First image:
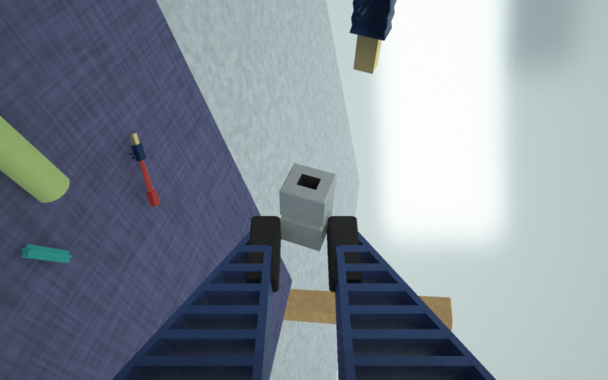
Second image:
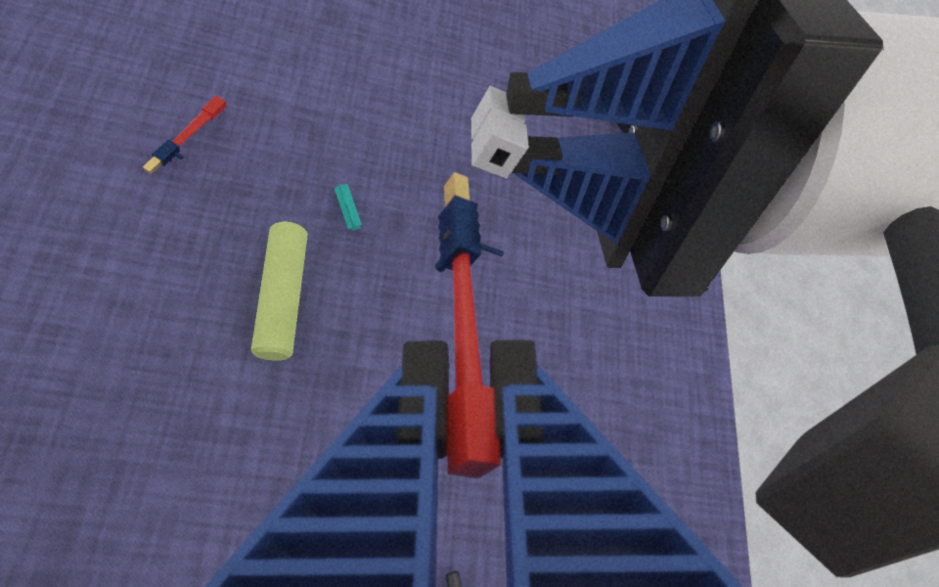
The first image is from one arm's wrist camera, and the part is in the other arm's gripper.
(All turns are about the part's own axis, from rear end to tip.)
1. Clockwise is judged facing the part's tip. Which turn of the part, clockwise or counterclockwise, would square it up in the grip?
clockwise

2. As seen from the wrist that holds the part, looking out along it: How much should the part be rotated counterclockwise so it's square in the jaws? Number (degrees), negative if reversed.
+31

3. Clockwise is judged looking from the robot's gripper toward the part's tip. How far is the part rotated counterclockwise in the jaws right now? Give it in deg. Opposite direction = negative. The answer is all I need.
-31
